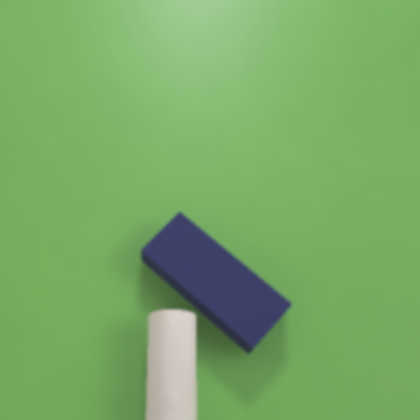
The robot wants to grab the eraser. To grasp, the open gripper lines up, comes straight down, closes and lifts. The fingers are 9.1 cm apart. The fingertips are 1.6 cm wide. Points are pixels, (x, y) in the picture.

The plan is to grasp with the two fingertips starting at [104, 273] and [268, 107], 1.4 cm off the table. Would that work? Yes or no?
No
